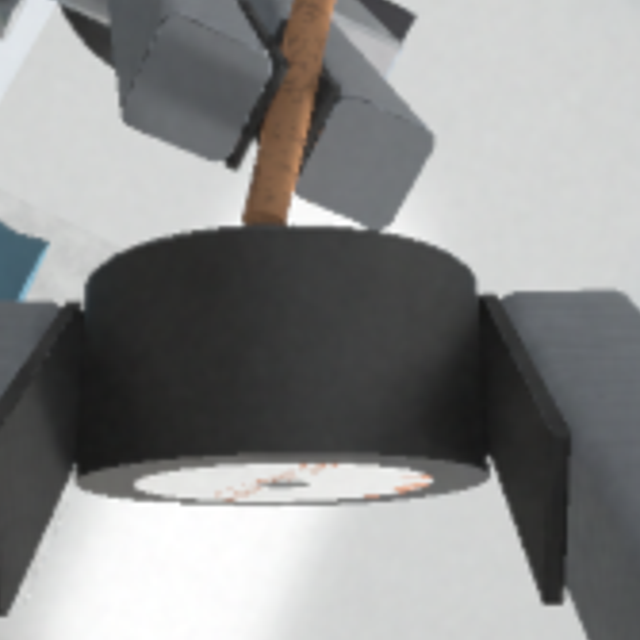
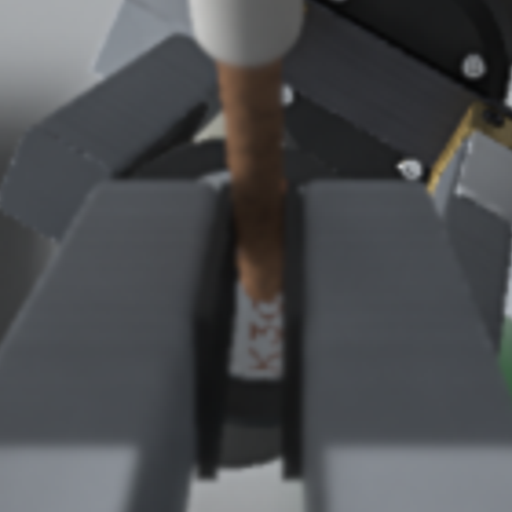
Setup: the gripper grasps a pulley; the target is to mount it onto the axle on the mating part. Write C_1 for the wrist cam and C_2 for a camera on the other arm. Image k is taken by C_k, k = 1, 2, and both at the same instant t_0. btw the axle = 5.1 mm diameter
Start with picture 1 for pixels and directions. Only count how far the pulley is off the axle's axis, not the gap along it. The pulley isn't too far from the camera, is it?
No, it isn't.
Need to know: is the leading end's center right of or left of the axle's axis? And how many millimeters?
Right, 3 mm
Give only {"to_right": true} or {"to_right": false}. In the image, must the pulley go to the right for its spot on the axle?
{"to_right": false}
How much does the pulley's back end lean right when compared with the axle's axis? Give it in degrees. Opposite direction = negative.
12
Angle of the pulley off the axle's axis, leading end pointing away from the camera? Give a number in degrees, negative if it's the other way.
-8
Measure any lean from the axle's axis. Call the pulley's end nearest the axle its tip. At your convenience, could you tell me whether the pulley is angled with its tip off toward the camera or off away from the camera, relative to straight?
Toward
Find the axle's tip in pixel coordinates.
(263, 222)
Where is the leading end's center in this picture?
(282, 286)
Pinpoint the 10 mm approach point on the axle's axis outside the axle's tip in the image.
(245, 303)
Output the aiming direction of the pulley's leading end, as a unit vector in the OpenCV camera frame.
[-0.02, -0.94, 0.33]
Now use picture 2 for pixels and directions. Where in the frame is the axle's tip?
(263, 282)
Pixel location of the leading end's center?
(253, 268)
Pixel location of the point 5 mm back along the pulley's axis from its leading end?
(245, 284)
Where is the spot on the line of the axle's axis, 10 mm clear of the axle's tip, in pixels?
(265, 311)
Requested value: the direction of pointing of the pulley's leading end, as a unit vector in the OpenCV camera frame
[0.24, -0.52, -0.82]
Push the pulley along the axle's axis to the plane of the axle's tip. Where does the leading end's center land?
(251, 239)
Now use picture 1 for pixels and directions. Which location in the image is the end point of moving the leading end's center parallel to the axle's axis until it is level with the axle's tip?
(298, 209)
